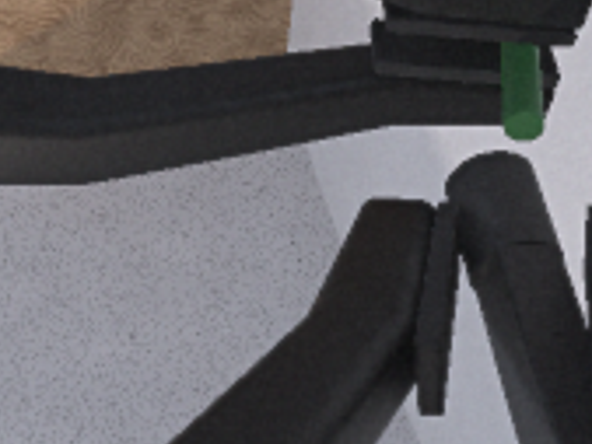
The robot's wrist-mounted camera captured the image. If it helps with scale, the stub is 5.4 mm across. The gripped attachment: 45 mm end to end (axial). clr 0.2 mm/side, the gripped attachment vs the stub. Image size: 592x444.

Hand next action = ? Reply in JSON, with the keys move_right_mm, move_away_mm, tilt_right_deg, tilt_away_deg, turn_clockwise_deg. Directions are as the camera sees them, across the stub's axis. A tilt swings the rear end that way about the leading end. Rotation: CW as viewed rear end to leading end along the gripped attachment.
{"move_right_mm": 4.6, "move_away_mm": 2.1, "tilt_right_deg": -12, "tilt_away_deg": -3, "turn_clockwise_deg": 0}
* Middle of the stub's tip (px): (524, 127)
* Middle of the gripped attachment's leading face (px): (489, 180)
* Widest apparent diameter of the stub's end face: 42 px
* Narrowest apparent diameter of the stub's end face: 29 px
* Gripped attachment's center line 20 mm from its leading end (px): (531, 317)
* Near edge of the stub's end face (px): (523, 112)
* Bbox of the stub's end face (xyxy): [503, 112, 544, 142]
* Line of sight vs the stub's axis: 44 degrees
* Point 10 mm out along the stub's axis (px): (527, 184)
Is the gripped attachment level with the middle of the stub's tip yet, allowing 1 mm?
No
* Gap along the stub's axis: 11 mm
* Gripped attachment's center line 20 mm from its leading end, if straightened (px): (493, 317)
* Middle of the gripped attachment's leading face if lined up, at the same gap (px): (528, 190)
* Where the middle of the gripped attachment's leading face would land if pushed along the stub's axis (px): (487, 117)
